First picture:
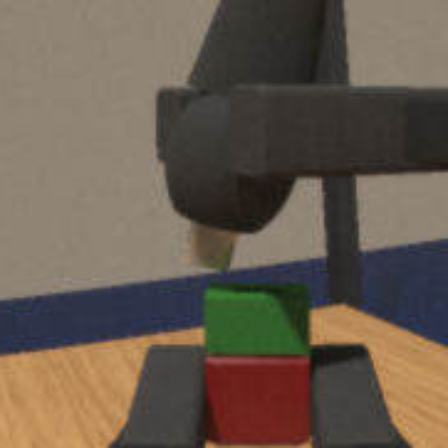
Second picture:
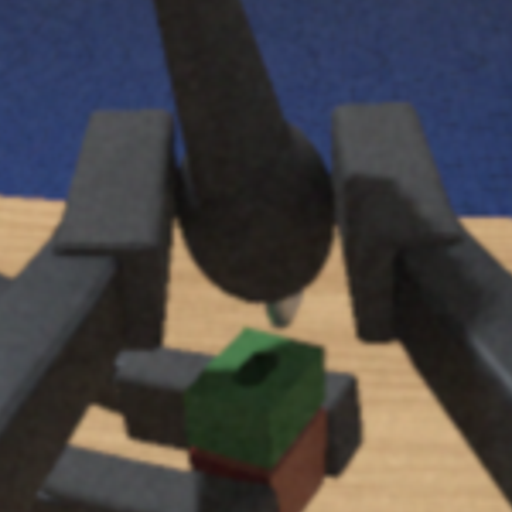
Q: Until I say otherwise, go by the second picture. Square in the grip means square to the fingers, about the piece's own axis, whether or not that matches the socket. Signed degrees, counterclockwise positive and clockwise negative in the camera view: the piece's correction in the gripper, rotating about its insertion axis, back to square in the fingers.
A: 20°
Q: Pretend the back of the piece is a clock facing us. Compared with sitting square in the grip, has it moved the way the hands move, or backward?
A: It has moved the way the hands move, 20°.
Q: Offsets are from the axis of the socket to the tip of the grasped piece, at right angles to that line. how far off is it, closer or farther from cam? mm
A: farther, 7.0 mm
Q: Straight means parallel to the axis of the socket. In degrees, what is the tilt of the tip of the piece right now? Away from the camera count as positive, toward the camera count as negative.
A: +11°
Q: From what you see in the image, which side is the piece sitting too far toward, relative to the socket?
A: The right
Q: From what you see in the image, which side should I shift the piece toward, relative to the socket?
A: The left
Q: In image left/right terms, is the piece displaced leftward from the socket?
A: No
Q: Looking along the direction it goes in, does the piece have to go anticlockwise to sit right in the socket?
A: No
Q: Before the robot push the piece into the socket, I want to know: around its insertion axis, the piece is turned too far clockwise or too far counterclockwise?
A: Too far counterclockwise
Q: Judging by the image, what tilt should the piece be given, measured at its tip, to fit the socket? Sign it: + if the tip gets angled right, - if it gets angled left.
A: -12°
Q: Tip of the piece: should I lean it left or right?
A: Left.
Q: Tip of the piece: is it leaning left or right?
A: Right.
